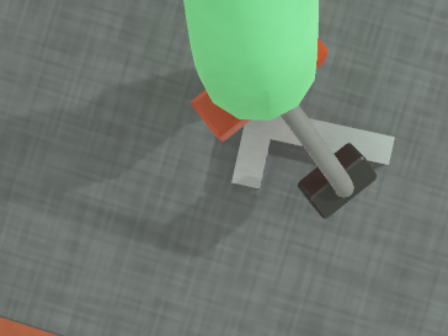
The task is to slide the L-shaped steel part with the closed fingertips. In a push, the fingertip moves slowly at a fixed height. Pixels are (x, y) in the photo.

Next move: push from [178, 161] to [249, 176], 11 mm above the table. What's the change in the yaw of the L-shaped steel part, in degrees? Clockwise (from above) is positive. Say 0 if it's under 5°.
-9
